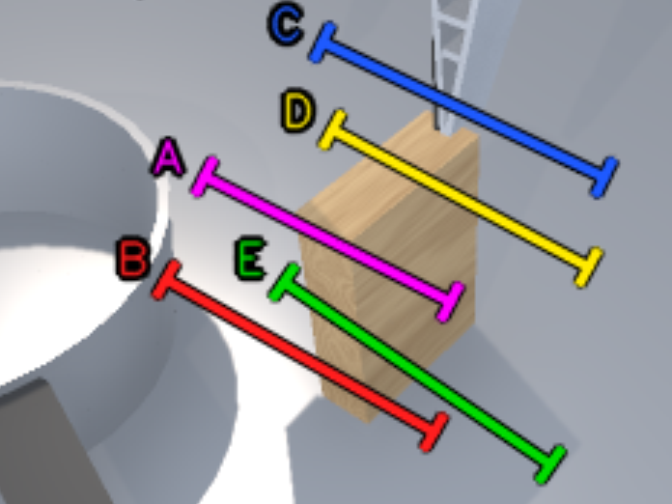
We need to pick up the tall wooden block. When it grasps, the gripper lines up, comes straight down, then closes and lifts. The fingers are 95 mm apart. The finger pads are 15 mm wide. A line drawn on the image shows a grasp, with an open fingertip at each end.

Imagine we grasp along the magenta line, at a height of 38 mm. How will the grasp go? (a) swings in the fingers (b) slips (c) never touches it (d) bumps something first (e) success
e
